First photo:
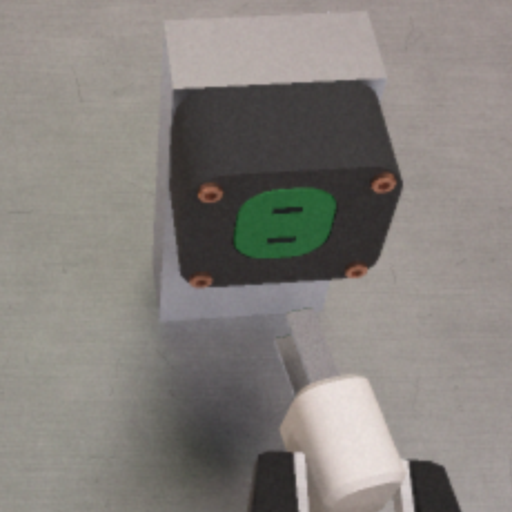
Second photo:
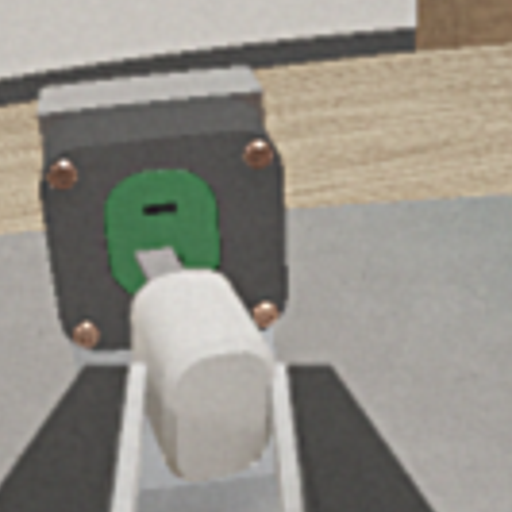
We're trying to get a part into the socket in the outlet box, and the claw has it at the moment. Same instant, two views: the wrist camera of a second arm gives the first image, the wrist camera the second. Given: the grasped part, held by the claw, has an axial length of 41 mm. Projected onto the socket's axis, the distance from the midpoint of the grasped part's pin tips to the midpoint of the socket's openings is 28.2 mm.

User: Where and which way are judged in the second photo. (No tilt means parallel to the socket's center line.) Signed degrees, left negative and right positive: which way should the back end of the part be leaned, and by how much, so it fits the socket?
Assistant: -10°

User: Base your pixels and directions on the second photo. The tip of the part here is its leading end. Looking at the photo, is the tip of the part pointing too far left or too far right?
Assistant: It's pointing too far left.
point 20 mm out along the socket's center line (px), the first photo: (299, 298)
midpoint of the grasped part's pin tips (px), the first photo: (292, 323)
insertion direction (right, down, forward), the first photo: [-0.08, -0.75, 0.65]
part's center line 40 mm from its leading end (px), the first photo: (359, 502)
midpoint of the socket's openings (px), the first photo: (284, 225)

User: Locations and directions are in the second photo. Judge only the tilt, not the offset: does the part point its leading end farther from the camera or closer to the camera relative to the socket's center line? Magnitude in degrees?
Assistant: closer, 5°

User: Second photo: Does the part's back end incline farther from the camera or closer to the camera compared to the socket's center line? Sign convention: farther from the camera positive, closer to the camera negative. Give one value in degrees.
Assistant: 5
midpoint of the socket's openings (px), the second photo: (163, 236)
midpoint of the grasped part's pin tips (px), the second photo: (153, 284)
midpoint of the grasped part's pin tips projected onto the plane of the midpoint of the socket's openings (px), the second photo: (145, 222)
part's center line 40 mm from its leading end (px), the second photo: (220, 416)

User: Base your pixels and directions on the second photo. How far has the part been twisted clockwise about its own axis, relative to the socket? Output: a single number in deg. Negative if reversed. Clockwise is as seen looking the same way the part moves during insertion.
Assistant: 4
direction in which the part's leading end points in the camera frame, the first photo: [-0.26, -0.78, 0.58]

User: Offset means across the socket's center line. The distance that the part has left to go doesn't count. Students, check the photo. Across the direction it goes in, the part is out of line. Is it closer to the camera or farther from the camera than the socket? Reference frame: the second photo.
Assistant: Closer

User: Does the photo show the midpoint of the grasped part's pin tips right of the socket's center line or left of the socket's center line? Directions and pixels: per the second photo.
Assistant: left
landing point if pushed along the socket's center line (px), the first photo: (272, 217)
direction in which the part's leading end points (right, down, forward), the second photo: [-0.29, -0.51, 0.81]
